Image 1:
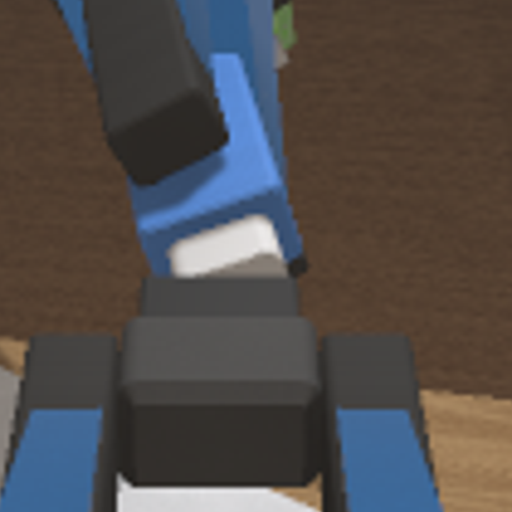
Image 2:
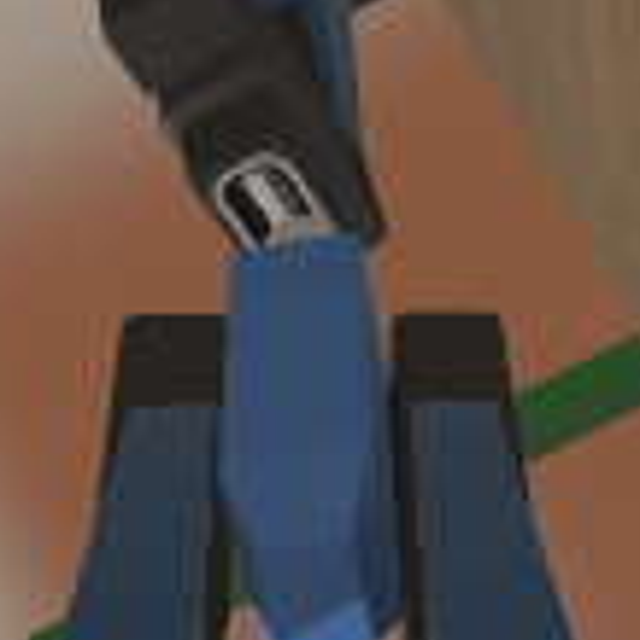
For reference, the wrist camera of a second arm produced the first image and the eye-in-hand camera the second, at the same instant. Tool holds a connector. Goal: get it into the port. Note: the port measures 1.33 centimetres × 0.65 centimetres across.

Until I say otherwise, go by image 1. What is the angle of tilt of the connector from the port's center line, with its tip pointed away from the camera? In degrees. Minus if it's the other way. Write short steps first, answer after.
Tip at [232, 285]
20 mm back along its center line: [207, 190]
If it were straight, that would be at [231, 202]
The difference has a component of 13.1 px towards the camera
At about 6.92 px/mm, that's 13.1 / 6.92 = 1.9 mm
Its back end leans asin(1.9 / 20) = 5° that way, so its tip points away from the camera
So: 5

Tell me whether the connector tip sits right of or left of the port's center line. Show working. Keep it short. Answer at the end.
Tip at [232, 285], port at [219, 315]
Gap along the axis ≈ 8.5 mm
Pushed straight in, it lands at [233, 325]
Its miss has a component of 13.8 px right
Scale that way ≈ 8.87 px/mm
Offset = 13.8 / 8.87 = 1.6 mm
So: Right

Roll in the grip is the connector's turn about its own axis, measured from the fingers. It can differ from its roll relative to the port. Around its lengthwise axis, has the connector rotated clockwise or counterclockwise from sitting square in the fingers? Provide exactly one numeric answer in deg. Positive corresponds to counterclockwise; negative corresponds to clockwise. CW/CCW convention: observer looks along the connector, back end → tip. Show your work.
Across its tip, its midline runs from [180, 303] to [285, 267]
Square in the fingers, that would run from [184, 309] to [281, 260]
So it's rolled about 10° counterclockwise
So: 10

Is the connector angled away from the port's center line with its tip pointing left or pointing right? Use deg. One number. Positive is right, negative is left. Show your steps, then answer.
Tip at [232, 285]
20 mm back along its center line: [207, 190]
If it were straight, that would be at [231, 202]
The difference has a component of 23.6 px left
At about 7.84 px/mm, that's 23.6 / 7.84 = 3.0 mm
Its back end leans asin(3.0 / 20) = 9° that way, so its tip points right
So: 9

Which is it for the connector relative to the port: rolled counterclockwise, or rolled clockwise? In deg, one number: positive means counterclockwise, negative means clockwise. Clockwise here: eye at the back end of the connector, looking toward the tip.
-18

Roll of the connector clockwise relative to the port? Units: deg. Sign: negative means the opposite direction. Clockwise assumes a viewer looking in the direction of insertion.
18

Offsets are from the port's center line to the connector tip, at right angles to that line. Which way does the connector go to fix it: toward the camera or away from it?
Toward the camera, 1.4 mm.

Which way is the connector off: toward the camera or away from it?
Away from the camera, 1.4 mm.

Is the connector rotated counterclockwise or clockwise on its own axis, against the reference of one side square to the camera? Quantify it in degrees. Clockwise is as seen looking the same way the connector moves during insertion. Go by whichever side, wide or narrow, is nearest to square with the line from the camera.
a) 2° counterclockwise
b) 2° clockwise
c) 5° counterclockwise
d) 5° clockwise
d
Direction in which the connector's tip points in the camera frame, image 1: [0.15, 0.65, -0.75]
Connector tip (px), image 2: [310, 273]
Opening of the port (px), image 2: [277, 217]
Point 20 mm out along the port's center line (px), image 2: [309, 347]
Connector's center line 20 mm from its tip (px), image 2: [312, 398]
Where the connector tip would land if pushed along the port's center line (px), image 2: [296, 221]
